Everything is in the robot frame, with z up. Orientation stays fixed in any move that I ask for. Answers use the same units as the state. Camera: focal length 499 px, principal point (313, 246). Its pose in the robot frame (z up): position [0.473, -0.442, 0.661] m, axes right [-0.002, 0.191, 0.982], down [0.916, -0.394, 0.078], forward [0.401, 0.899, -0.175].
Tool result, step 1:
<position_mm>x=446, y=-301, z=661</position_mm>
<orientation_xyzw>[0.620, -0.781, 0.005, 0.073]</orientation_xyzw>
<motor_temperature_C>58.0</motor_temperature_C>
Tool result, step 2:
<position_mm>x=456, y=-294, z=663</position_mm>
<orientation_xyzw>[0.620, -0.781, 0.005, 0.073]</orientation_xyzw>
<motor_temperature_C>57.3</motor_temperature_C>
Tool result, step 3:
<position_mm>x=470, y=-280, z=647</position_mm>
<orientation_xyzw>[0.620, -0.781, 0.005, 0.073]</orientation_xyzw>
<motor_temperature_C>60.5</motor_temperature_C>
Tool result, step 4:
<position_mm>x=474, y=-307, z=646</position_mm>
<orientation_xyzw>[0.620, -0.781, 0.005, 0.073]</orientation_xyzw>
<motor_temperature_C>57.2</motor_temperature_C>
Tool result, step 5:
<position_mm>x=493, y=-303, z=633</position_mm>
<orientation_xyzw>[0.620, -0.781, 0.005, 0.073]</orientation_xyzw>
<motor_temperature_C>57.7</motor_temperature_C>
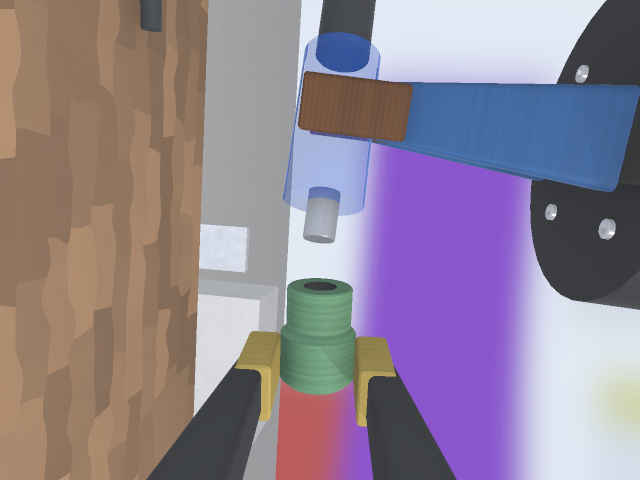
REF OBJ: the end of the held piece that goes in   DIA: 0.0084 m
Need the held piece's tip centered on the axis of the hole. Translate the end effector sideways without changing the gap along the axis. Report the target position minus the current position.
x=1, y=3, z=0
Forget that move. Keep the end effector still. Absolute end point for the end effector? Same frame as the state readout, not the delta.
x=493, y=-303, z=633
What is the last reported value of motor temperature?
57.7 C
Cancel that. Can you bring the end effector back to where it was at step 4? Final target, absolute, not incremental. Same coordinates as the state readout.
x=474, y=-307, z=646
